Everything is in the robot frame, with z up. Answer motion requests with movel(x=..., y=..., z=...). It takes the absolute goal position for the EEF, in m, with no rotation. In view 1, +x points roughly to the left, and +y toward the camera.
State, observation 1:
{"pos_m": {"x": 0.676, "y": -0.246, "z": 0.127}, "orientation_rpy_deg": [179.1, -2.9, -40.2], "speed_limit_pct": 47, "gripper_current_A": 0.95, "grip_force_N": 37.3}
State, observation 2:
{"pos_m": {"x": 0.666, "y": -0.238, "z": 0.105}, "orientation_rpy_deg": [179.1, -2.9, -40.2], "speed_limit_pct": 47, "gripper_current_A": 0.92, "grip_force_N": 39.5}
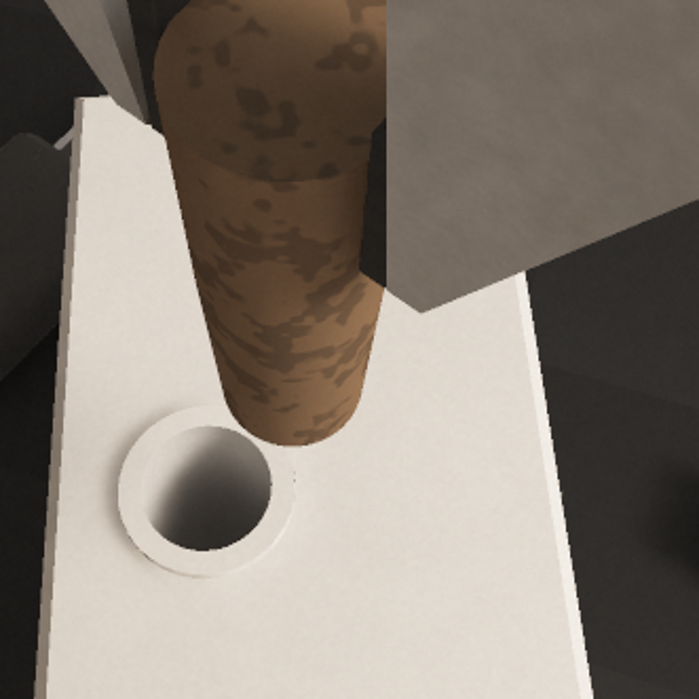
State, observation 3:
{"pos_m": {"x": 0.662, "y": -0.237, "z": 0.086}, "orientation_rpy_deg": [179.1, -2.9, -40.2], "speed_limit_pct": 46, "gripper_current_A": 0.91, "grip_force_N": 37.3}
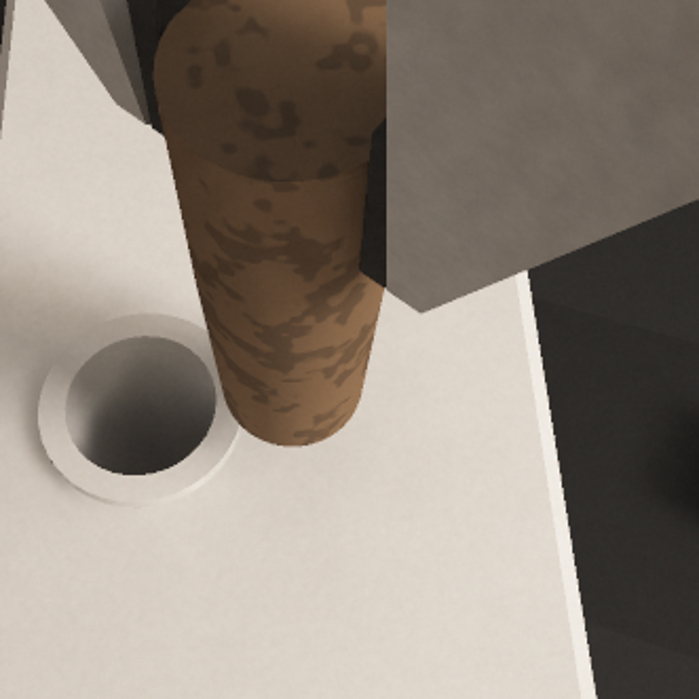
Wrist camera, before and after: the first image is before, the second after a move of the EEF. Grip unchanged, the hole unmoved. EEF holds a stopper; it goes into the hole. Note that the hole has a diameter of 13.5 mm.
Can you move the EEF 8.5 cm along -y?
movel(x=0.662, y=-0.322, z=0.086)
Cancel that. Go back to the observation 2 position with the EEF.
movel(x=0.666, y=-0.238, z=0.105)
